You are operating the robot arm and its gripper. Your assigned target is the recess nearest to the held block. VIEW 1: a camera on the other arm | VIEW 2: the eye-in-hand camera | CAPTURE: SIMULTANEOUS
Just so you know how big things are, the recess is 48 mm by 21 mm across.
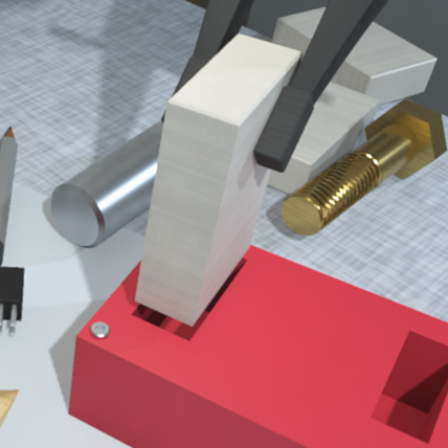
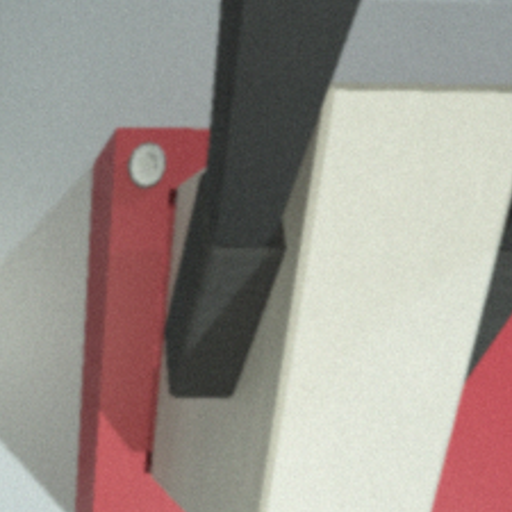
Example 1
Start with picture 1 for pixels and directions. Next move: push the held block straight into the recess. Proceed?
Yes. It's lined up and straight, so guide it straight in.

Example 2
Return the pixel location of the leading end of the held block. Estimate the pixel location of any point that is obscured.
(194, 274)

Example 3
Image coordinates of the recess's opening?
(191, 286)

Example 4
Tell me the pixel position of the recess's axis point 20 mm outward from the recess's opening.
(201, 241)

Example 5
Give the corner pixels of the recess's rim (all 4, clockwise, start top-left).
(193, 237), (247, 259), (189, 341), (131, 314)

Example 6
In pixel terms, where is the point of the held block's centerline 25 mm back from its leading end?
(207, 215)

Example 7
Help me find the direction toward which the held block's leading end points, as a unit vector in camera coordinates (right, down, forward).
[-0.01, 0.73, 0.68]

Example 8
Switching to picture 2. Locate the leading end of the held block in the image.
(217, 343)

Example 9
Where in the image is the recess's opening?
(210, 342)

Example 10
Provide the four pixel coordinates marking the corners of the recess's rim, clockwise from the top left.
(169, 188), (287, 189), (245, 474), (143, 473)

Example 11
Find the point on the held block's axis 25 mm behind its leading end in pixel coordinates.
(253, 347)

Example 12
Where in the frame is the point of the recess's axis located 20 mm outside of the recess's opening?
(236, 345)

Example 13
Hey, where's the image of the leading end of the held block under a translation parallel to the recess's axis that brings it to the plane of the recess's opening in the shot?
(210, 342)

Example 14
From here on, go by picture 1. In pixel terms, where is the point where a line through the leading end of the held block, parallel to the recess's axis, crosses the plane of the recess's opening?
(191, 286)
